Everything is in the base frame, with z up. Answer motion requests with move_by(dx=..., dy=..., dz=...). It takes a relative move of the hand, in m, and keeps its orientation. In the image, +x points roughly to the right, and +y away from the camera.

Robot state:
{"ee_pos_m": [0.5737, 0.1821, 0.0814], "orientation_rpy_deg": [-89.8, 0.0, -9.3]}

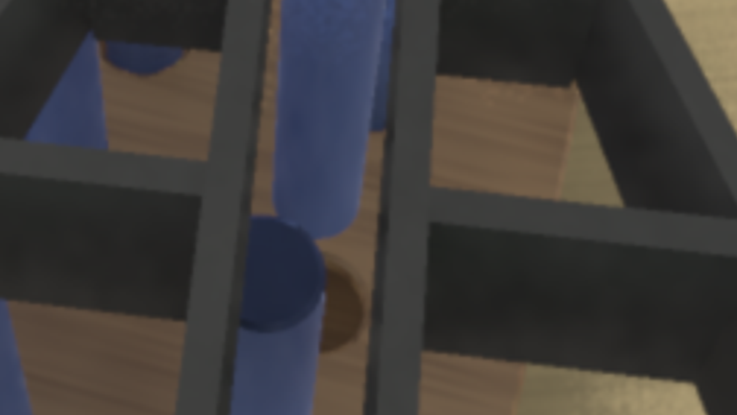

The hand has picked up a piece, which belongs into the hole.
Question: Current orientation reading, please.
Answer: [-89.8, 0.0, -9.3]
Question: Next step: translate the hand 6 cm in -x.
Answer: move_by(dx=-0.0600, dy=0.0000, dz=0.0000)
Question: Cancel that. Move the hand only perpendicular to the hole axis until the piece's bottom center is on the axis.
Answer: move_by(dx=-0.0001, dy=-0.0043, dz=0.0000)
